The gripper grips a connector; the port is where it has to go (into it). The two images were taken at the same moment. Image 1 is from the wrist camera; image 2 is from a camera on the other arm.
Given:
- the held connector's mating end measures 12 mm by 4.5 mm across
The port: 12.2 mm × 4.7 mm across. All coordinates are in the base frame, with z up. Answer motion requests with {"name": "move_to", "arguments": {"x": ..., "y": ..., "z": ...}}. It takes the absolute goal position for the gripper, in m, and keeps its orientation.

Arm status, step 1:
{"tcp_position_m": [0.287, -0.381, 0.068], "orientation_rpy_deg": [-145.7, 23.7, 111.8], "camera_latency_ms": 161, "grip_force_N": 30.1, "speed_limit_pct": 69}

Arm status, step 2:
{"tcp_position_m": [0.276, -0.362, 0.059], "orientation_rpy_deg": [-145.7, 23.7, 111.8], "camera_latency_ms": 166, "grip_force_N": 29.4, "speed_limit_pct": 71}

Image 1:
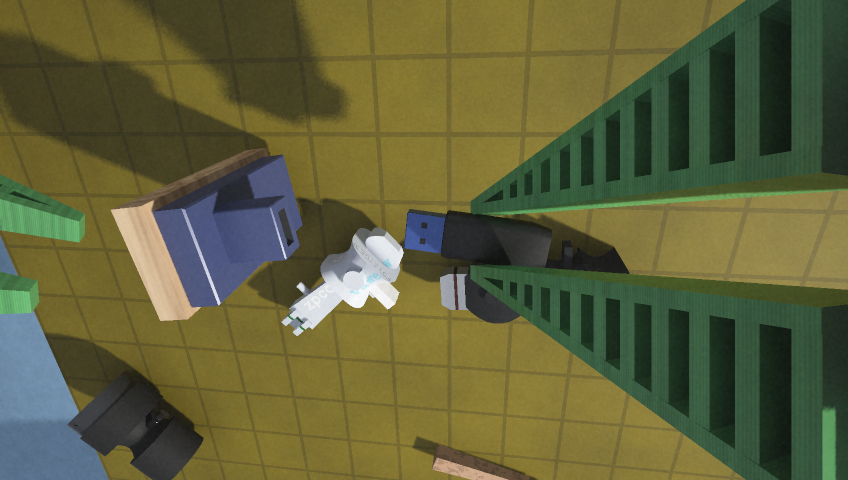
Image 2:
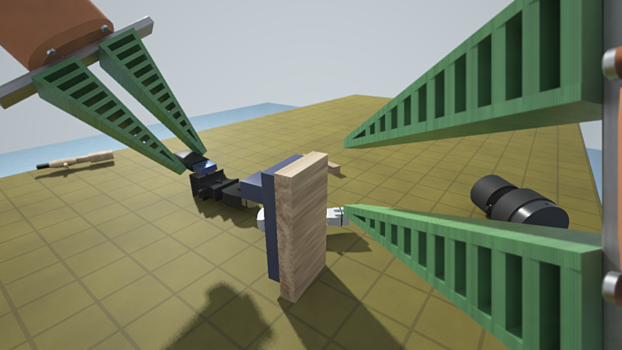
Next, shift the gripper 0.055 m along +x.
{"name": "move_to", "arguments": {"x": 0.331, "y": -0.362, "z": 0.059}}

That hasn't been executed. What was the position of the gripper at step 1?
[0.287, -0.381, 0.068]
